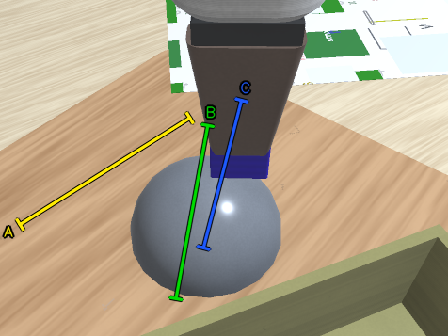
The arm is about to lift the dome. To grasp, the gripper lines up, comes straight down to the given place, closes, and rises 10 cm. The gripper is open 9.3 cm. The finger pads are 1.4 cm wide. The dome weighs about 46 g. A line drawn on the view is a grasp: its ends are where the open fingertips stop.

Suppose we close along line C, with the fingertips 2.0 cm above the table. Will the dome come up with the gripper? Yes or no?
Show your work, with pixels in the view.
Open fingertips: [203, 247] and [241, 100]
Way in: a finger hits the dome at [188, 239].
Answer: No
